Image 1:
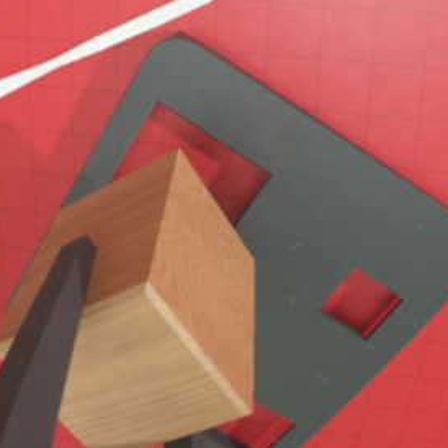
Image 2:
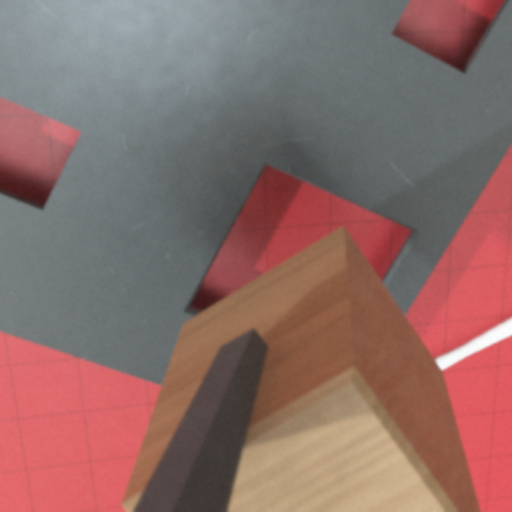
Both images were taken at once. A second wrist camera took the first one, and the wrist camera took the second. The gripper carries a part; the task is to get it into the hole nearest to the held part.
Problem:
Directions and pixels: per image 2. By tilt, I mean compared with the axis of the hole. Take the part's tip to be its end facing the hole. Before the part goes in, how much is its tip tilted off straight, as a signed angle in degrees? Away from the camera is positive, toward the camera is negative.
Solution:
+7.2°
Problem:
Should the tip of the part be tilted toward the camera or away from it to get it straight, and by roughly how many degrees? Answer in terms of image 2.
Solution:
Toward the camera, 7.2°
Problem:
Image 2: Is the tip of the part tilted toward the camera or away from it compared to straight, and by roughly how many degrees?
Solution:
Away from the camera, 7.2°
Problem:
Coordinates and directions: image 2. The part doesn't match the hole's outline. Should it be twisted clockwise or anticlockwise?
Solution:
anticlockwise
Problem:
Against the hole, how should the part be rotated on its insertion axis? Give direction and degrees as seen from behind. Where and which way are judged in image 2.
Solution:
Anticlockwise 28.5°
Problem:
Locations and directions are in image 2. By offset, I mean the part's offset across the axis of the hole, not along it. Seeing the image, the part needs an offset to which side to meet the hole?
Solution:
The right
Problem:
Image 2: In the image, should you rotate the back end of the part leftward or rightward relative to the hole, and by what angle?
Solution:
Rightward, 7.3°
